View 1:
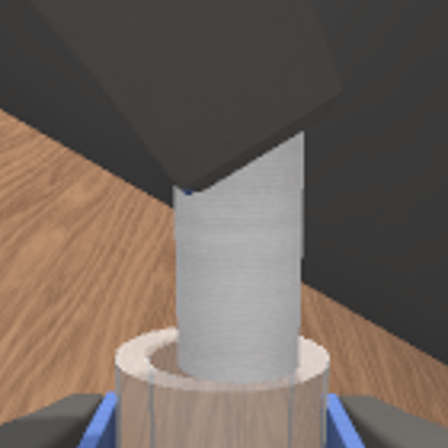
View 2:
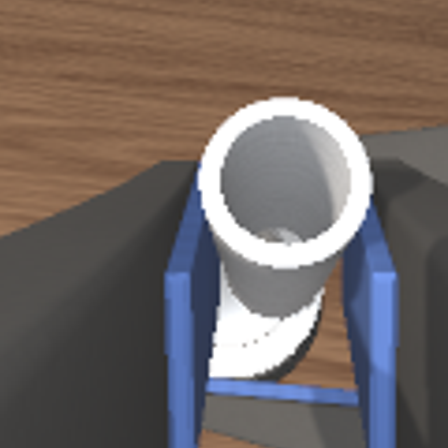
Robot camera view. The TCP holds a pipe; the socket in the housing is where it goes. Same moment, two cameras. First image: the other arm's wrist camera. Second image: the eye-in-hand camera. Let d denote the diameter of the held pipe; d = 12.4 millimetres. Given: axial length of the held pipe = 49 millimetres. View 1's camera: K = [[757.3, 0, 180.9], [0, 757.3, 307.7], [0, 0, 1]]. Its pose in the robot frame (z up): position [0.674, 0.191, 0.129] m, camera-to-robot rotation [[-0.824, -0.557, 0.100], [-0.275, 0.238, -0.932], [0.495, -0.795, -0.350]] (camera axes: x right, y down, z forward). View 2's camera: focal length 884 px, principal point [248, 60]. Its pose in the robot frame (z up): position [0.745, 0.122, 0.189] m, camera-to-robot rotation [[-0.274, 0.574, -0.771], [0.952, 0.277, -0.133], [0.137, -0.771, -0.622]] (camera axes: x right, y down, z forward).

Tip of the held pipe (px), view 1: [238, 361]
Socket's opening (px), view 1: [221, 354]
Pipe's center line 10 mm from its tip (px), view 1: [238, 266]
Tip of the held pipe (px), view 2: [275, 267]
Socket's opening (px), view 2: [228, 278]
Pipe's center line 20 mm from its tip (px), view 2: [278, 242]
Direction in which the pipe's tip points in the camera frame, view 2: [0.01, 0.35, 0.94]
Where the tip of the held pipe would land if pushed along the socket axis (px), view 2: [275, 268]
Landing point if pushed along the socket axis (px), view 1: [237, 371]
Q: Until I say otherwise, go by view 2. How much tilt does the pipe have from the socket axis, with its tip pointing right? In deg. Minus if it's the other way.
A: 0
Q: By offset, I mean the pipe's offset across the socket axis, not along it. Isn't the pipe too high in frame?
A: Yes
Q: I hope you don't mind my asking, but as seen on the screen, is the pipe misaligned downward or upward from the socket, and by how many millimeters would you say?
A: Upward, 1.2 mm
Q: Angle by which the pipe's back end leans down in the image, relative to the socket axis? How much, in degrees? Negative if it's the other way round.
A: +1
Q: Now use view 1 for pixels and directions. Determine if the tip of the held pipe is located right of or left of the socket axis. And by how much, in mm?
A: 1.8 mm right
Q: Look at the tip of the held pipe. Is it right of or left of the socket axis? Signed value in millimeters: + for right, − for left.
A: +1.8
